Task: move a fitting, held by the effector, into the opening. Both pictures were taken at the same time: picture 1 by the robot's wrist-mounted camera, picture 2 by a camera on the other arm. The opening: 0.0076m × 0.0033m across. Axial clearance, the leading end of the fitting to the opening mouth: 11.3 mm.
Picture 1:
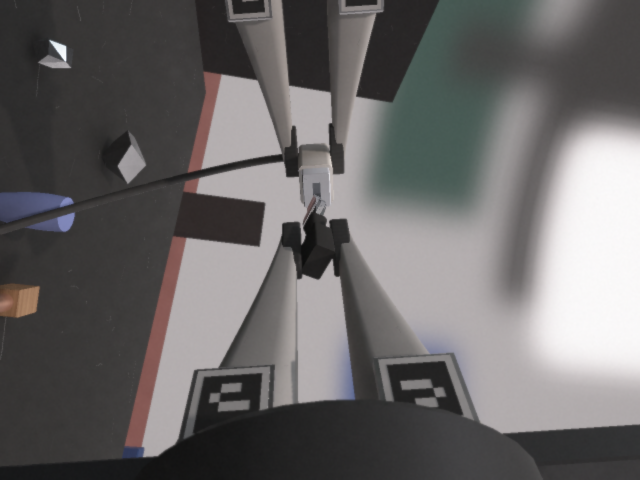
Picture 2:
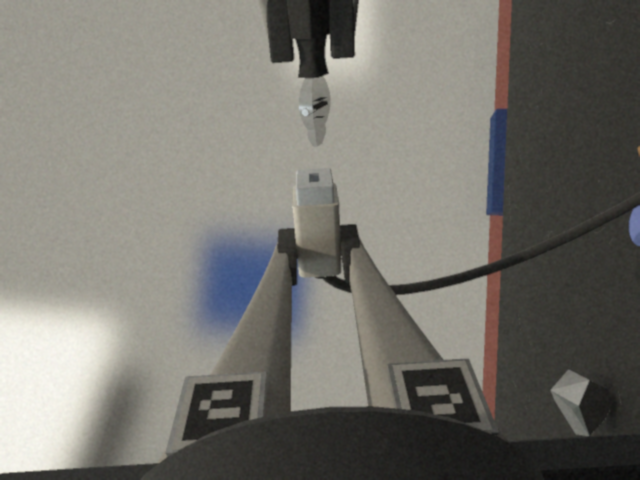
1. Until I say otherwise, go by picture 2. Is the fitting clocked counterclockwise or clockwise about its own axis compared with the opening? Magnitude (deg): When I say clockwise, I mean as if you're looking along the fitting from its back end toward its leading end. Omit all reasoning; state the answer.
29 deg clockwise
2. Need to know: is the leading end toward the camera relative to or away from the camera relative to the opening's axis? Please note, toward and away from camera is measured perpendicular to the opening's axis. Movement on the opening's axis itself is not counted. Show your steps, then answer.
Picture 2: leading end at (317, 145), opening at (314, 177)
Picture 1: leading end at (313, 199), opening at (316, 190)
Let g be the gap along the axis, d the offset away from picture 2's camera, and s the offset to the right in picture 2
s ≈ 1.7 mm
In picture 2 it looks 9.8 mm out along the axis: 0.93 g + 0.38 d = 9.8
In picture 1 it looks 3.3 mm out along the axis: 0.43 g + 0.9 d - 0.03 s = 3.3
Solving: g = 11.2 mm, d = -1.6 mm
Final answer: toward
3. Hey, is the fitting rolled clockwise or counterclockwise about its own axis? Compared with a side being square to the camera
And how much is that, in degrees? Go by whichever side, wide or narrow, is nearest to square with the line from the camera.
28 deg clockwise
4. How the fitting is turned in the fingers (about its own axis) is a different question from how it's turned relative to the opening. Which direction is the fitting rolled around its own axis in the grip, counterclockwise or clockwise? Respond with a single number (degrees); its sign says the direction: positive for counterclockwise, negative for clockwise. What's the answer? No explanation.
-29
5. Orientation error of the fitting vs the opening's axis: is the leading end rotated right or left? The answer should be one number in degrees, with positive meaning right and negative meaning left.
0
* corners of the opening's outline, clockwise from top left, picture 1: (312, 183), (320, 182), (321, 198), (313, 199)
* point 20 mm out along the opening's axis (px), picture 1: (318, 213)
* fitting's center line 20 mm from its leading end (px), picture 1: (314, 224)
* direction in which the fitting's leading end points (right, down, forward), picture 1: [-0.03, -0.53, 0.85]
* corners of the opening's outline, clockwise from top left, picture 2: (308, 173), (318, 172), (319, 181), (309, 182)
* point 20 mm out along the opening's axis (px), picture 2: (310, 115)
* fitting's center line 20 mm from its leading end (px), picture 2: (313, 76)
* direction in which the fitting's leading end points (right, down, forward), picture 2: [0.06, 0.86, 0.51]
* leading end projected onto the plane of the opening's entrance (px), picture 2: (319, 179)
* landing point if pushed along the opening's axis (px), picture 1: (312, 187)
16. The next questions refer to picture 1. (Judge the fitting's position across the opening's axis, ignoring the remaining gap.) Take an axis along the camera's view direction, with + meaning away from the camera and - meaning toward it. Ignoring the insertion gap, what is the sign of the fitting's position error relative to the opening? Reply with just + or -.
-
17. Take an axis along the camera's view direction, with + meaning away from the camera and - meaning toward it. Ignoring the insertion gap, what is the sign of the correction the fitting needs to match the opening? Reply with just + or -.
+
